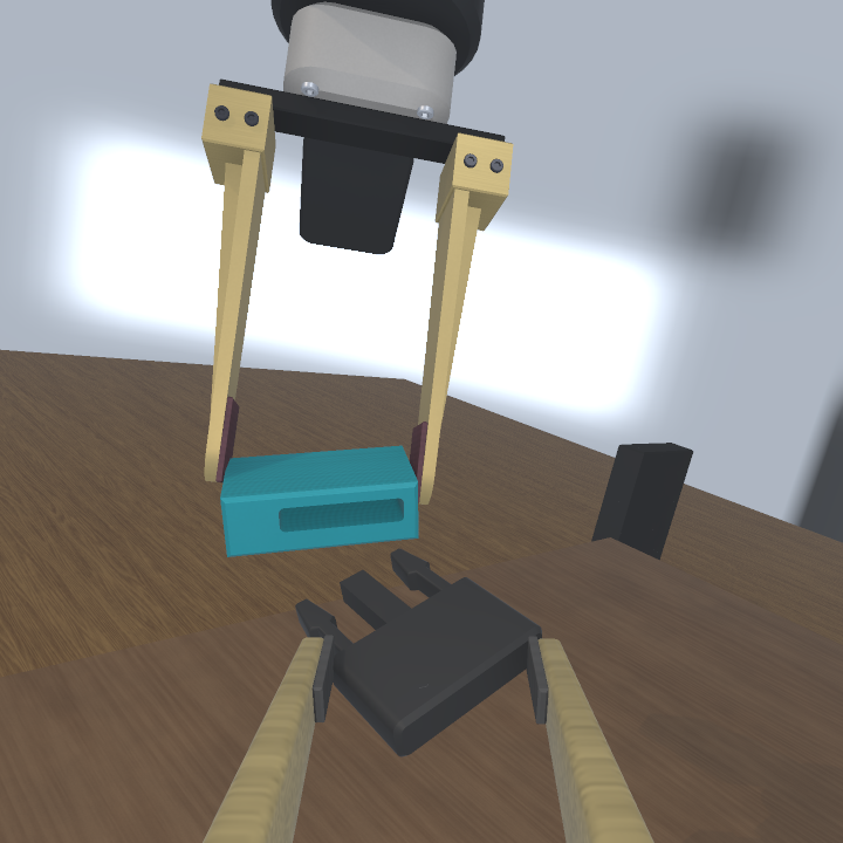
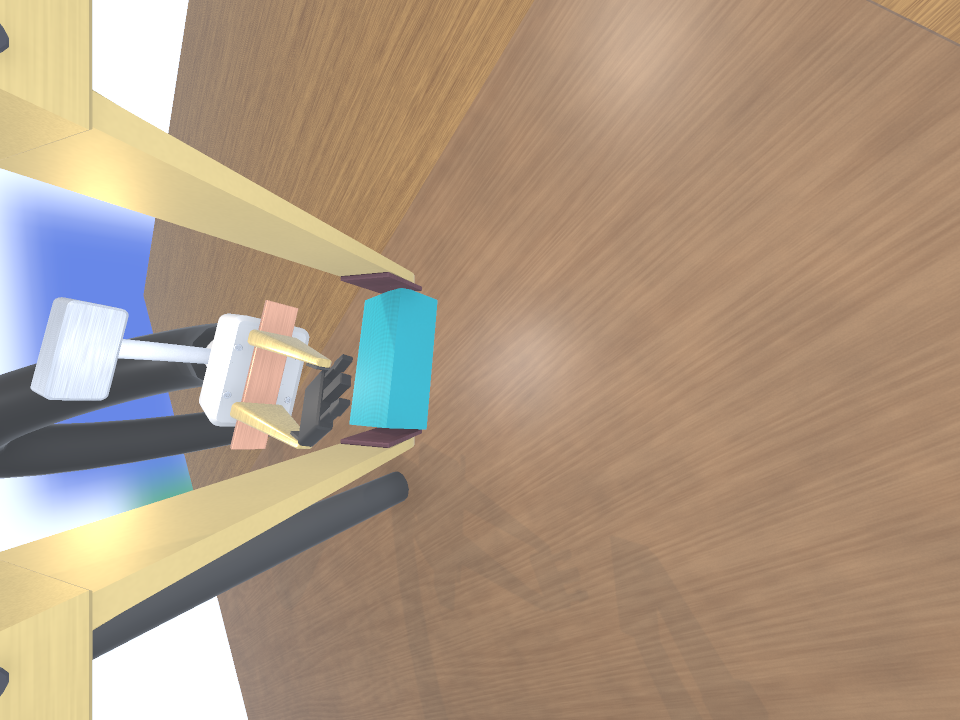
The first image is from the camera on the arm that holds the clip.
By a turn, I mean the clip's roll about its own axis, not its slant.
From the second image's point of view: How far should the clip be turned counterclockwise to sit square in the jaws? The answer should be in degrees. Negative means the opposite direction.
9
